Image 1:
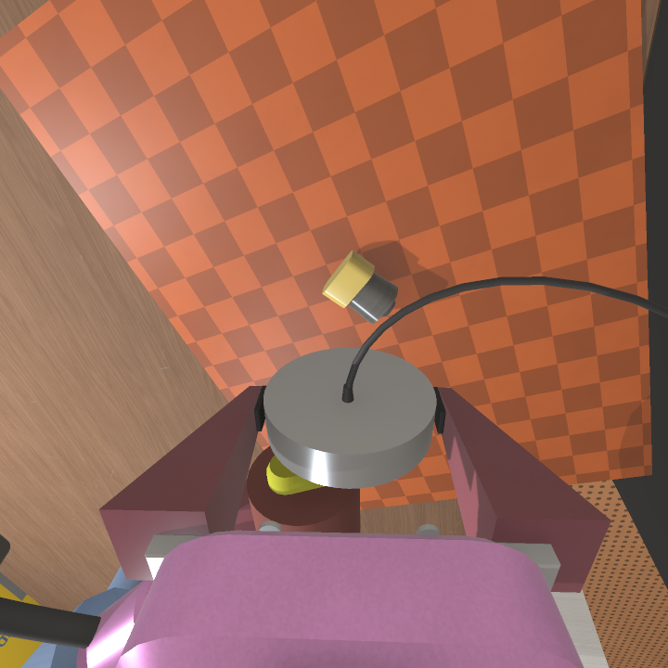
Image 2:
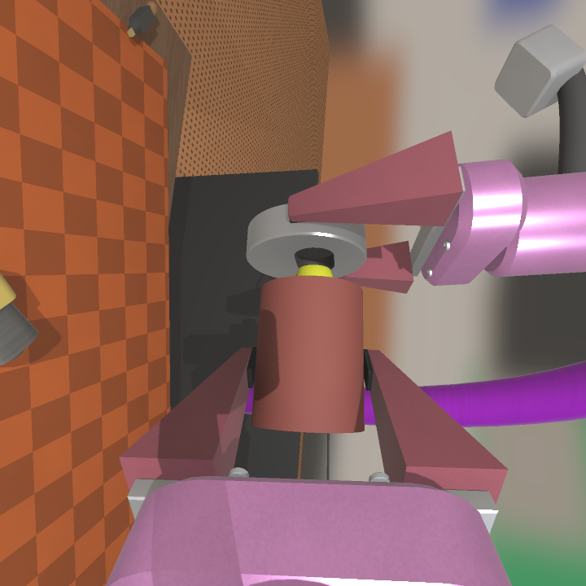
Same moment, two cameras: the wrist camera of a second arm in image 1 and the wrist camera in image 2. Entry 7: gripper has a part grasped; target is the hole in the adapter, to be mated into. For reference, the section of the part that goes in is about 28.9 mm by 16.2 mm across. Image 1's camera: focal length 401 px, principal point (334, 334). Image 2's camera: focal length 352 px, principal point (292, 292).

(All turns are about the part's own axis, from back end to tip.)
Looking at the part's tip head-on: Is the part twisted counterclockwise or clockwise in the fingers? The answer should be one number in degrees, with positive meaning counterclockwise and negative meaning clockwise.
+11
